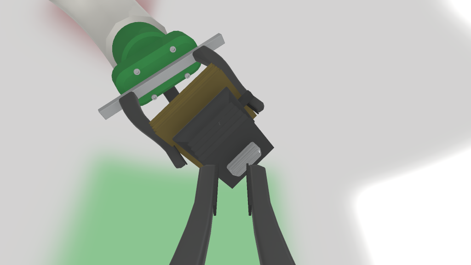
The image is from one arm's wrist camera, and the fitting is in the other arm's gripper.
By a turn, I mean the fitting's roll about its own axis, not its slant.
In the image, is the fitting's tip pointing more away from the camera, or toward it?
Toward
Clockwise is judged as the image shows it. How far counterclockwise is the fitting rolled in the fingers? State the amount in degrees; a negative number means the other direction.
12
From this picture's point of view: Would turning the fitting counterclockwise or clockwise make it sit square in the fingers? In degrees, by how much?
Clockwise, 12°
